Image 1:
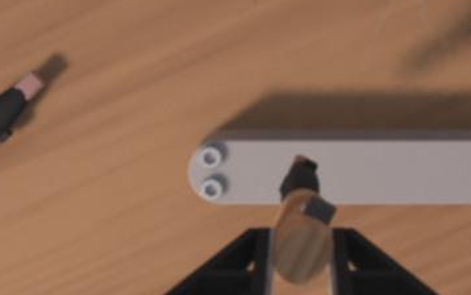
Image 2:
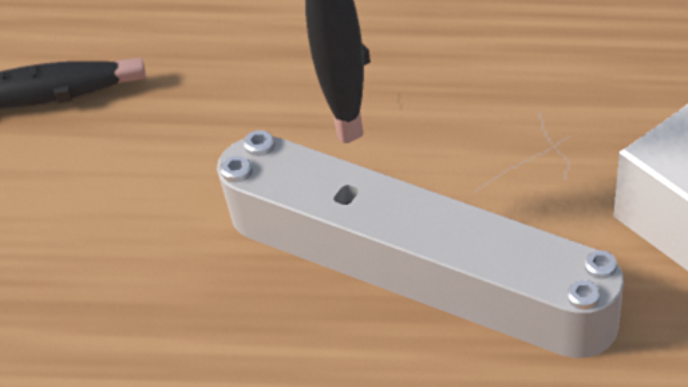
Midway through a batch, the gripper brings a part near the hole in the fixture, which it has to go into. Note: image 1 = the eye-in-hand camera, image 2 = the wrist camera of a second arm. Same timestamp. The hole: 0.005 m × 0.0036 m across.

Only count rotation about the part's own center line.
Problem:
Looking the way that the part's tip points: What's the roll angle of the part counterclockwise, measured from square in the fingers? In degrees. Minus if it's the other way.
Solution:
-27
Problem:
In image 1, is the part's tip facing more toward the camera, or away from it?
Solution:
Away
